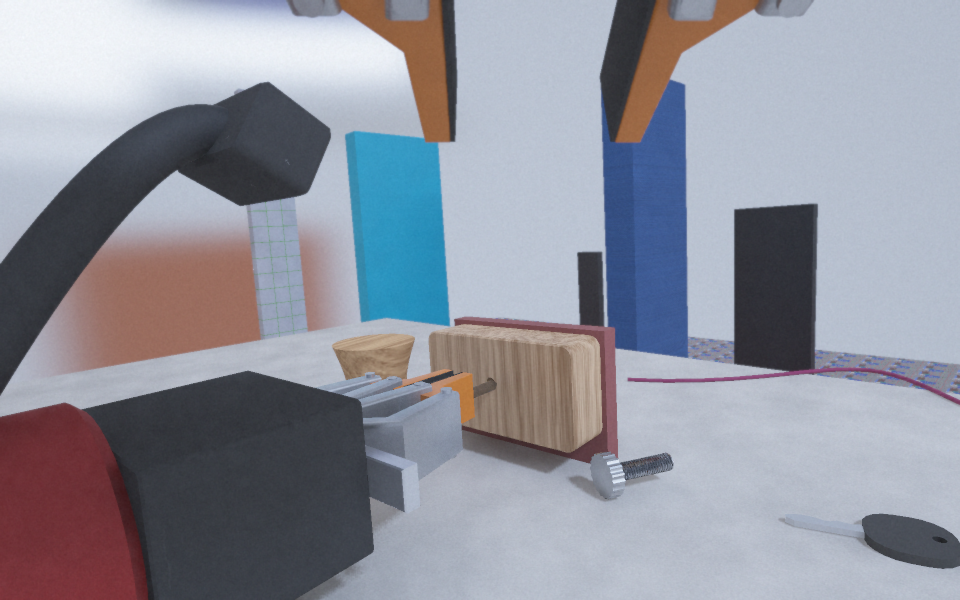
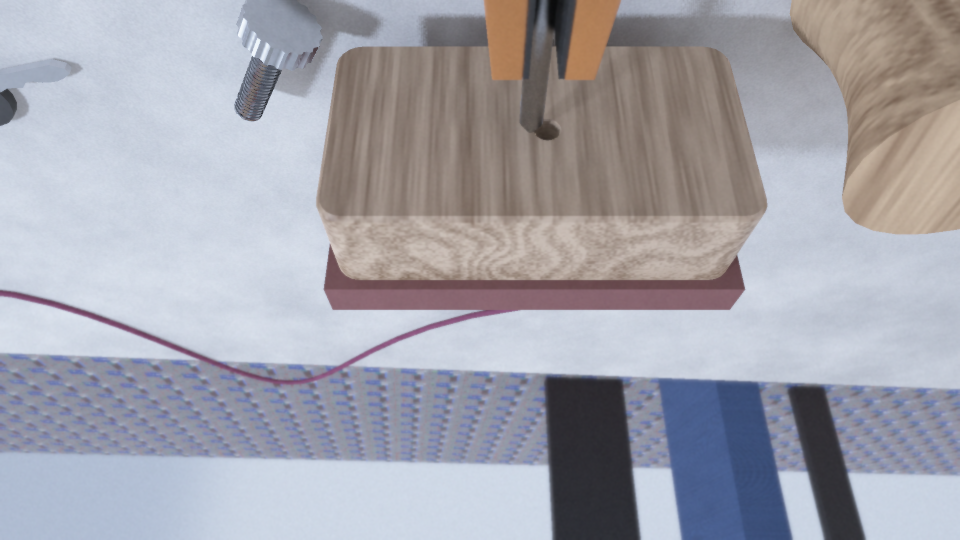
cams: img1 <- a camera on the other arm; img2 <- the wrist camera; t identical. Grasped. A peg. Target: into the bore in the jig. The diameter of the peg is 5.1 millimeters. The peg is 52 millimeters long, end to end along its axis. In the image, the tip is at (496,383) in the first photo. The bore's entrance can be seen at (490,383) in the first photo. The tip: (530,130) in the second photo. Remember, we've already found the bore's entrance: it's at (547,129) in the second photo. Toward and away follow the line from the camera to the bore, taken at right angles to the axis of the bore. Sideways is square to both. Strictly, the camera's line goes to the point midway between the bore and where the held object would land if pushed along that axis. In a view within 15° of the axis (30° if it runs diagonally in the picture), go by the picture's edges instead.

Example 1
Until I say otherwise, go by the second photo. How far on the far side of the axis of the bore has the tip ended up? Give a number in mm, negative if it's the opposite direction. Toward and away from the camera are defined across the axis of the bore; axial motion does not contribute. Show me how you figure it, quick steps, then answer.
The second photo: tip at (530,130), bore at (547,129)
The first photo: tip at (496,383), bore at (490,383)
Let g be the gap along the axis, d the offset away from the second photo's camera, and s the offset to the right in the second photo
s ≈ -3.7 mm
In the second photo it looks -0.6 mm out along the axis: 0.67 g + 0.74 d + 0.01 s = -0.6
In the first photo it looks 1.2 mm across the axis (down is positive): 0.85 d - 0.52 s = 1.2
Solving: g = 0.1 mm, d = -0.9 mm
So: -0.9
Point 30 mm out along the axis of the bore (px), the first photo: (449,399)
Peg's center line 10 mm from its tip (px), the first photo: (483,388)
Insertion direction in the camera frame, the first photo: [0.65, -0.13, 0.75]
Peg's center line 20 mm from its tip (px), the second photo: (537,58)
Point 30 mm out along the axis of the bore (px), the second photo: (562,13)
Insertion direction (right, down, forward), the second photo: [0.00, 0.50, 0.87]
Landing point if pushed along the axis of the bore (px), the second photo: (530,130)
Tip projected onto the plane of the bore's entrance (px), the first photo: (496,383)
